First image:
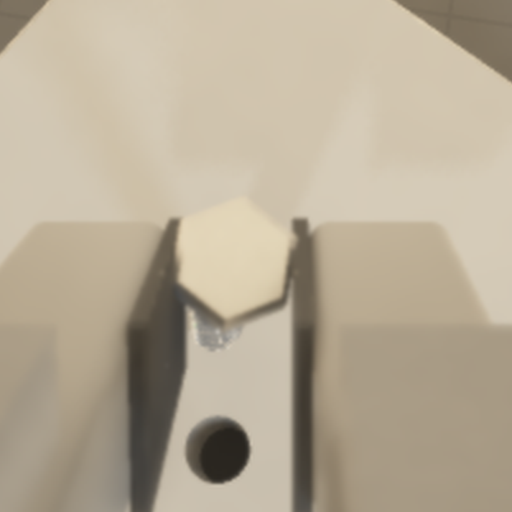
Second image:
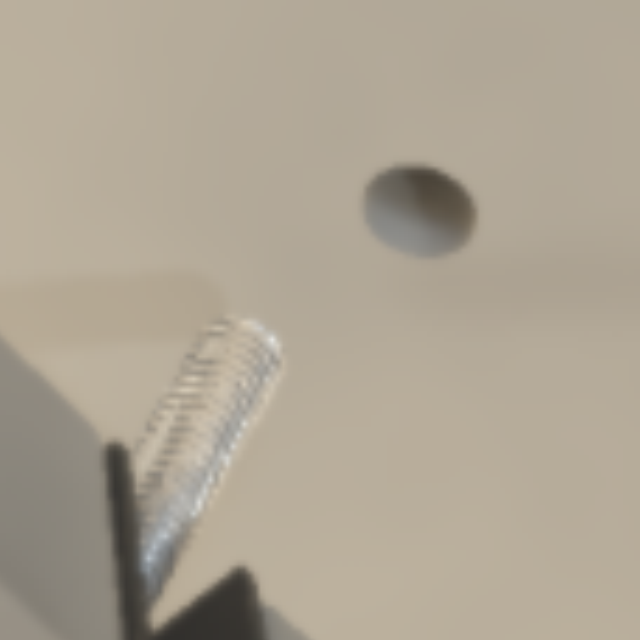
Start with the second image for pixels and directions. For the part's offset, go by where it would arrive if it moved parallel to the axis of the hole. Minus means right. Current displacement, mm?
7.0 mm
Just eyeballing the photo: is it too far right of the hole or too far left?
It's too far left.
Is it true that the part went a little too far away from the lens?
Yes
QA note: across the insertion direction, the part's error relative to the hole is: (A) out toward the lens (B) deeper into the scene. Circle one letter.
B
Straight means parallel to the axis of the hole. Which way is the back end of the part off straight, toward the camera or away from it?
Toward the camera, by 4°.
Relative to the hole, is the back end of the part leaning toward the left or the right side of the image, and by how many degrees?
Toward the left side, 5 degrees
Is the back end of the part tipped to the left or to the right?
left
